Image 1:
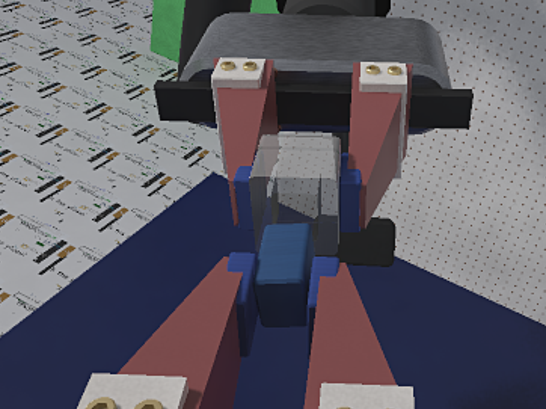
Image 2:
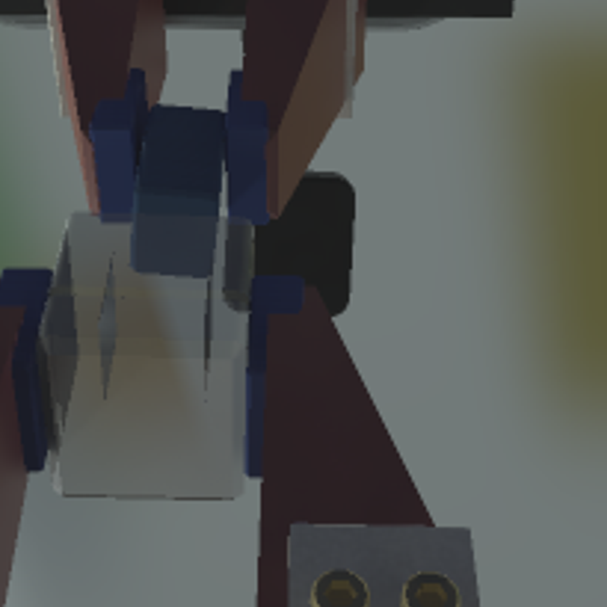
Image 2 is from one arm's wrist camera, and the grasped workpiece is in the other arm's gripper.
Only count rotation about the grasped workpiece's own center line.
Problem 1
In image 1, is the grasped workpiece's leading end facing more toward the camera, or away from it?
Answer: Away
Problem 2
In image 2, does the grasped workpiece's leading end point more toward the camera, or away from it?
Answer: Toward
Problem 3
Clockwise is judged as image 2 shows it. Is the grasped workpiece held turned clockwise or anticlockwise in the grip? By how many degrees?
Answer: Clockwise, 7 degrees
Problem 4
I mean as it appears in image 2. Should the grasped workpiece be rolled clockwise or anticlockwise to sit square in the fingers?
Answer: Anticlockwise
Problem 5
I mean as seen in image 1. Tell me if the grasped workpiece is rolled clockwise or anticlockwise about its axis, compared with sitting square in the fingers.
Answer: Anticlockwise
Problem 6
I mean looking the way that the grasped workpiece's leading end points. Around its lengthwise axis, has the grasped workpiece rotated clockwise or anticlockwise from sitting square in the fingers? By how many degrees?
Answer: Anticlockwise, 7 degrees
